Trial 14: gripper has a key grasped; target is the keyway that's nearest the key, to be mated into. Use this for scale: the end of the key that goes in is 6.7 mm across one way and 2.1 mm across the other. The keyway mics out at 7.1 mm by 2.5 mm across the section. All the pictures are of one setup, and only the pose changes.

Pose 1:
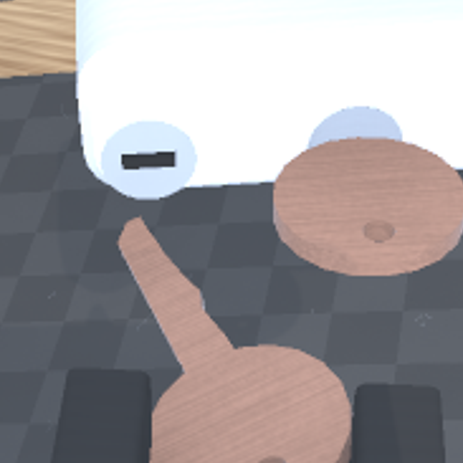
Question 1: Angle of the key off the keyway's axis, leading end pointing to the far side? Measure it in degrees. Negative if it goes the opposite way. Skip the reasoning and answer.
0

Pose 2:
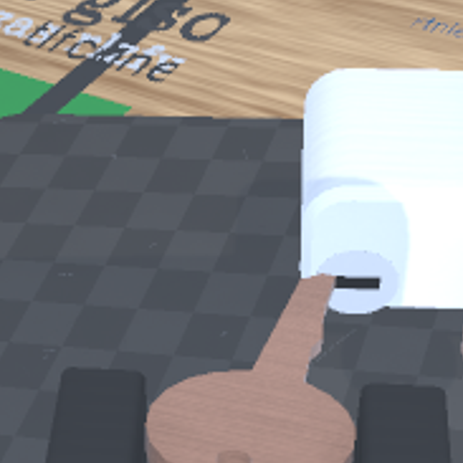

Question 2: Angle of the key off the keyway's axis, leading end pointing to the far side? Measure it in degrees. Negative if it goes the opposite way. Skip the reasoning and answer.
15

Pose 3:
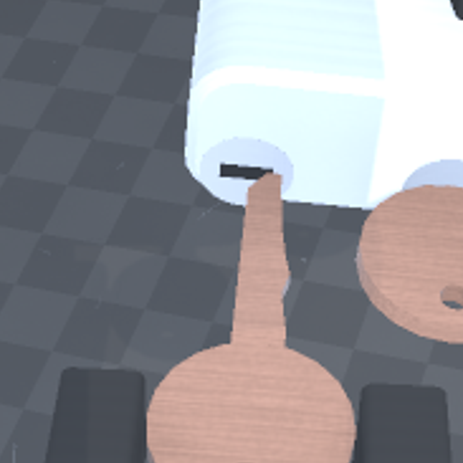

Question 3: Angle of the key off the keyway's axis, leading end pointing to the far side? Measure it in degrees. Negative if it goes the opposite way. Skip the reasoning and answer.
0
